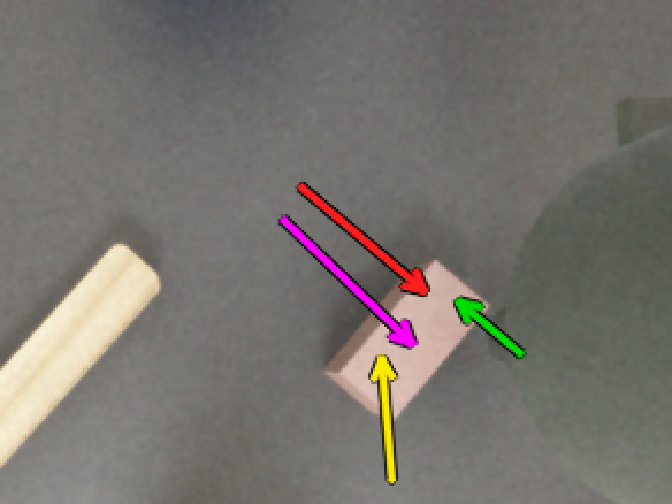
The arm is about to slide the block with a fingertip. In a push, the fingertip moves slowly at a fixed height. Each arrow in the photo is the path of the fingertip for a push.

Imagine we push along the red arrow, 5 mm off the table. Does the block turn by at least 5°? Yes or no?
Yes
